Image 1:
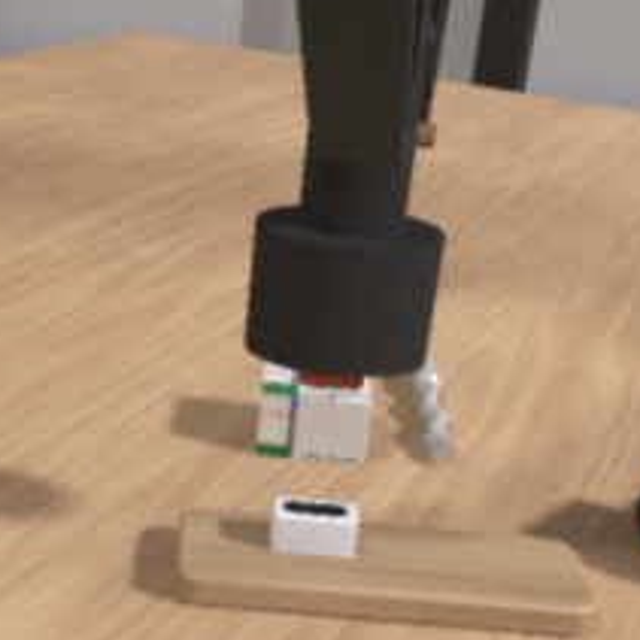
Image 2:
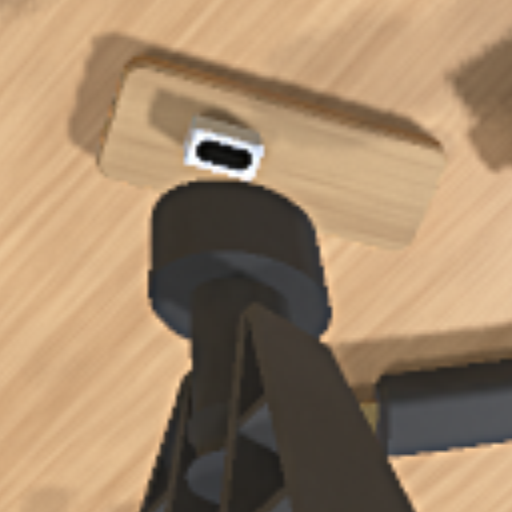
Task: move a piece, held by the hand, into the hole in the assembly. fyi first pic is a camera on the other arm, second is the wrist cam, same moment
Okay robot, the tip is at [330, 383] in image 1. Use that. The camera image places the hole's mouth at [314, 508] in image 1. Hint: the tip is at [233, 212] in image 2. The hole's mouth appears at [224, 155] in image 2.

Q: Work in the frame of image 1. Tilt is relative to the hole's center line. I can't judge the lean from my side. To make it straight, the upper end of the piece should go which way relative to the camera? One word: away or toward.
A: away
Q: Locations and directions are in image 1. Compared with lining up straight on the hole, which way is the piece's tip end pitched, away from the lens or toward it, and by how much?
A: Away from the lens, 4.5°
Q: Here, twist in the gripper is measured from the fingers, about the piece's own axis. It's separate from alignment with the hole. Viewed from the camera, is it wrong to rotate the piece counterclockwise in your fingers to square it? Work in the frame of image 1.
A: Yes
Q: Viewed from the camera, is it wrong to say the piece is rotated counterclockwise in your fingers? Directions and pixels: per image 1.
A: No
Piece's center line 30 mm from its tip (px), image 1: [351, 223]
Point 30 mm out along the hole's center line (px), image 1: [334, 357]
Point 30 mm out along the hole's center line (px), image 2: [235, 224]
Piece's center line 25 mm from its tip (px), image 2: [239, 290]
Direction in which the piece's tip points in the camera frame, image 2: [-0.07, -0.41, 0.91]
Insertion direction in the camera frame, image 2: [-0.10, -0.34, 0.93]
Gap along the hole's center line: 25.0 mm
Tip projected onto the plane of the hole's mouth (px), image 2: [223, 155]
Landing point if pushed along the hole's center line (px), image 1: [314, 509]
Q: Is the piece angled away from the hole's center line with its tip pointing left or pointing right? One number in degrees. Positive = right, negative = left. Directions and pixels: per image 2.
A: 2.4
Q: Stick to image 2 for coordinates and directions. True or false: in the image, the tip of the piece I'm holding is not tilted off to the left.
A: True
